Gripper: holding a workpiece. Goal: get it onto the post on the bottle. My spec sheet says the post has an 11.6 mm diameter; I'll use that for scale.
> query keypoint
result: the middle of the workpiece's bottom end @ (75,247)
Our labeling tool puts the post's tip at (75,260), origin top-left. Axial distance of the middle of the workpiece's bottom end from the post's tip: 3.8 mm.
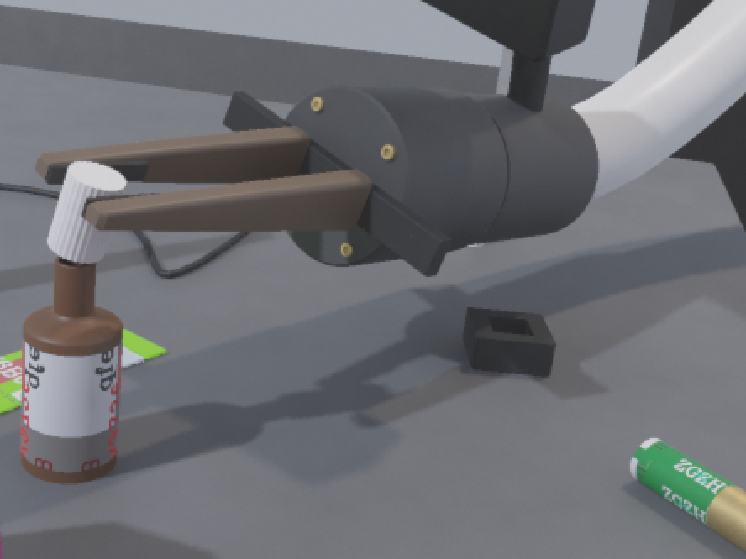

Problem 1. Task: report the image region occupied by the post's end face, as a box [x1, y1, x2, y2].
[54, 252, 96, 267]
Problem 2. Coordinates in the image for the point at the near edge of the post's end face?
(75,267)
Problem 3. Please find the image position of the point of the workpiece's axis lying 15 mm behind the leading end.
(89,201)
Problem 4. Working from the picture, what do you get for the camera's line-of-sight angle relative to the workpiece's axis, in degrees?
62
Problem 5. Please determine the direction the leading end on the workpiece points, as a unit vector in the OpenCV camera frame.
[-0.32, 0.86, 0.41]
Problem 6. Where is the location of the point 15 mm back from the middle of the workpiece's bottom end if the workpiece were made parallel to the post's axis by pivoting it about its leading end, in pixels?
(77,196)
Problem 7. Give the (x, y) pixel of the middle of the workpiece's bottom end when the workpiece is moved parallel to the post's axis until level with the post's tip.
(75,260)
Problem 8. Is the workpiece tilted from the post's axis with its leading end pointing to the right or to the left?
left
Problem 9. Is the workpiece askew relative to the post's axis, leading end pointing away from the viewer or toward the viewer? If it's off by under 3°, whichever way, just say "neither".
away
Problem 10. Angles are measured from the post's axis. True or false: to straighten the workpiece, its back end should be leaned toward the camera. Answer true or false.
false
